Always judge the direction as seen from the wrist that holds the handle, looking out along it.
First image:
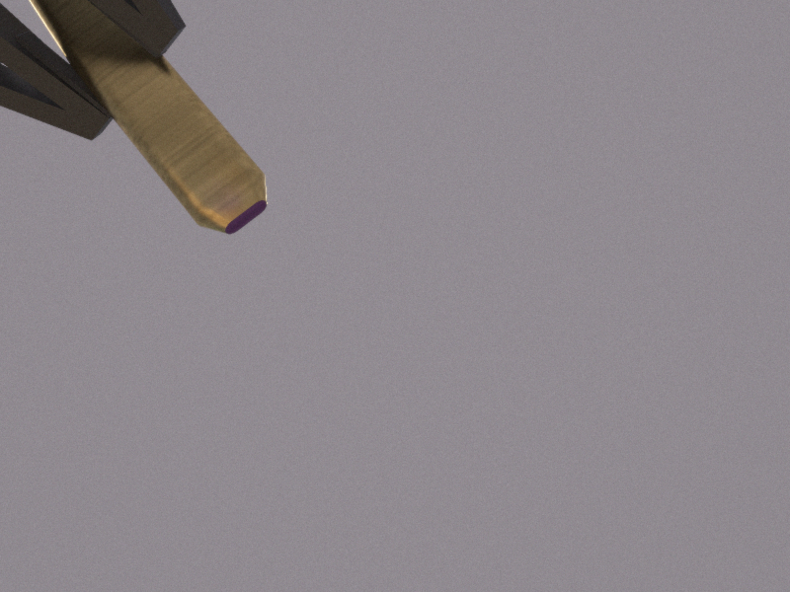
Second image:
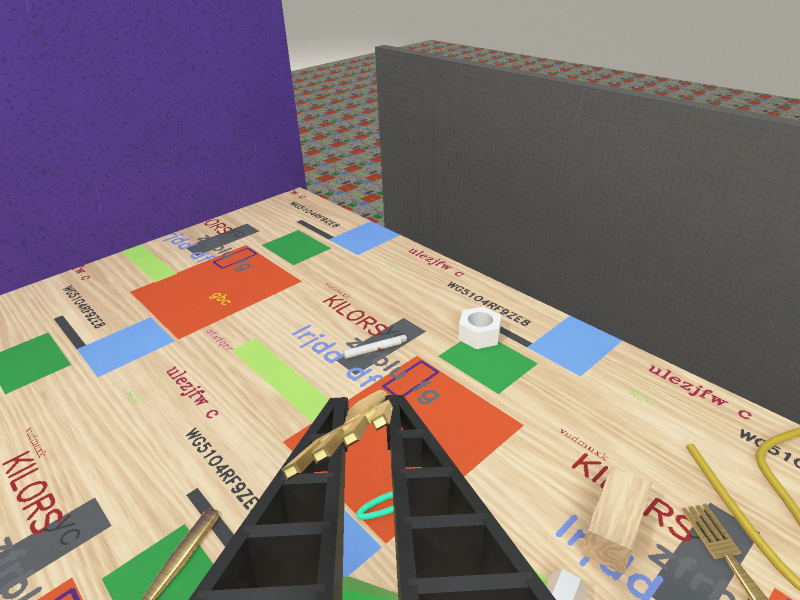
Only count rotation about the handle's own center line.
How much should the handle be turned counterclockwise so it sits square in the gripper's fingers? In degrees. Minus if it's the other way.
-26
